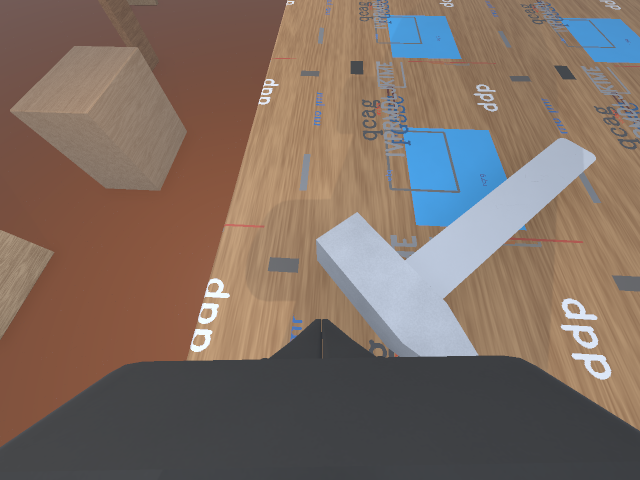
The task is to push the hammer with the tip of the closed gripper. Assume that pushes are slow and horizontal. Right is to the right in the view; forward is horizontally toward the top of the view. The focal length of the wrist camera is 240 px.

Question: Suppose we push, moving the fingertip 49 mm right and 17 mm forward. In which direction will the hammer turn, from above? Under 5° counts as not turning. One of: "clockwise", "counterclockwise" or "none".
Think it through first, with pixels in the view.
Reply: The push goes from (321, 321) to (401, 292).
In the view, it goes mostly right.
The center of mass is at (400, 288). Projected to the push's height, it's at (397, 291).
The push's line passes through the center of mass.
Pushing right, through the center of mass, slides it with almost no turn.
Answer: none

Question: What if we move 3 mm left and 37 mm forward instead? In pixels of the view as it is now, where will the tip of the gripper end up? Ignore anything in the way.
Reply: (317, 262)
